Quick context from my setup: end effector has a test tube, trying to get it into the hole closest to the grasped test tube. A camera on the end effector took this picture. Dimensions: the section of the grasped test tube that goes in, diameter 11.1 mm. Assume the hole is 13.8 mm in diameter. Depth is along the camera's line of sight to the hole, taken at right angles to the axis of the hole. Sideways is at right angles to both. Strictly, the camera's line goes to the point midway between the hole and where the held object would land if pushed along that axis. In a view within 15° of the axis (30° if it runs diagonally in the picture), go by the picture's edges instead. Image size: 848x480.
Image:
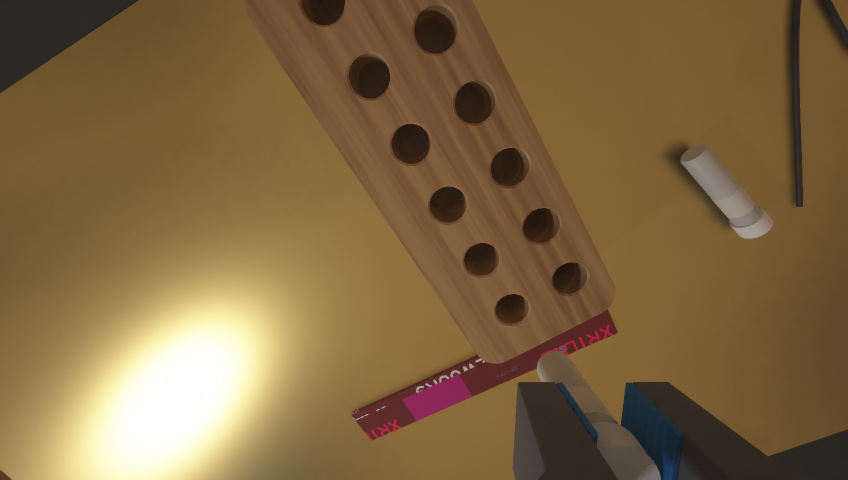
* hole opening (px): (512, 309)
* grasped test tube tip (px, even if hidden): (554, 367)
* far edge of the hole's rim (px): (519, 322)
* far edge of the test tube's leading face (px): (561, 381)
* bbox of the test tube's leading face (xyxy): [538, 351, 570, 382]
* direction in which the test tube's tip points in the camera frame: [0.13, -0.08, 0.99]
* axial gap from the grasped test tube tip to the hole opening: 38 mm
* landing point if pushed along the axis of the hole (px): (521, 308)
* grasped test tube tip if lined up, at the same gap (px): (542, 369)
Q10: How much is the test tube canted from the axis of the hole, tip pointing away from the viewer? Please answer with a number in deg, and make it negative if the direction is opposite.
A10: +16
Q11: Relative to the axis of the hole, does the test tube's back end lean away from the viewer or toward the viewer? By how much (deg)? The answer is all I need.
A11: toward, 16°
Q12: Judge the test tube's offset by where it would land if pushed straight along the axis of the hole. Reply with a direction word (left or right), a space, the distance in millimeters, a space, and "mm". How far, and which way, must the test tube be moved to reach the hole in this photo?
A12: left 4 mm
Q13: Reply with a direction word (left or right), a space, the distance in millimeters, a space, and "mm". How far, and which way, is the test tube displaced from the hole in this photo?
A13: right 4 mm
